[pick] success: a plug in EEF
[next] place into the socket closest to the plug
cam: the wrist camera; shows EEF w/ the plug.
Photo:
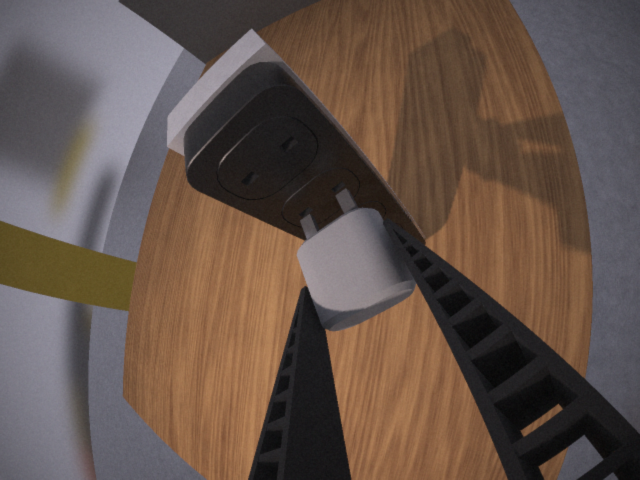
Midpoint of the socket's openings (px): (321, 199)
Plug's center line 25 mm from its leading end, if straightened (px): (345, 246)
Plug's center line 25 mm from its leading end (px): (343, 247)
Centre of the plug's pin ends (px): (324, 205)
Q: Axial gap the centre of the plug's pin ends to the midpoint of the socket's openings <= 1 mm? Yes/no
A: No
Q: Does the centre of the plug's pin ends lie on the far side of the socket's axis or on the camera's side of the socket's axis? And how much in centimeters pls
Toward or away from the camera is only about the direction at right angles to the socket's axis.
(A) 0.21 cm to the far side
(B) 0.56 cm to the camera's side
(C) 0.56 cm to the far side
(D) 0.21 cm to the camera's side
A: B
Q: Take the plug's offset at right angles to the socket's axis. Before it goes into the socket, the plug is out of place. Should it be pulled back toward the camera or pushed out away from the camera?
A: Pushed out
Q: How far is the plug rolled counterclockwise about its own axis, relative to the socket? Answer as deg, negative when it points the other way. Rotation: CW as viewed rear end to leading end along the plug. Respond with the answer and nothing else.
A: 0
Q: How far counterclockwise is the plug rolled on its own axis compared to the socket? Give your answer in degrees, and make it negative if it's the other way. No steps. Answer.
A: 0
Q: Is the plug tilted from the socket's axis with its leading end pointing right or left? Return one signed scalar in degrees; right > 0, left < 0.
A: 3
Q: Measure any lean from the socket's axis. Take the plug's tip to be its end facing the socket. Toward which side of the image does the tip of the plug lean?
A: Right
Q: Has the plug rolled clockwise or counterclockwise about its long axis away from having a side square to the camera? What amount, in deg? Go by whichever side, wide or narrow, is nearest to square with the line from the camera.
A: 18° counterclockwise
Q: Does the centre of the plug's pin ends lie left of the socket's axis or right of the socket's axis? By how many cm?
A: 0.03 cm left
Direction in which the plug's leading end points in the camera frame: [-0.33, -0.81, 0.49]
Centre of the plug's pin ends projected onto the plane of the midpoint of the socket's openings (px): (318, 194)
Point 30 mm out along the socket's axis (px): (346, 246)
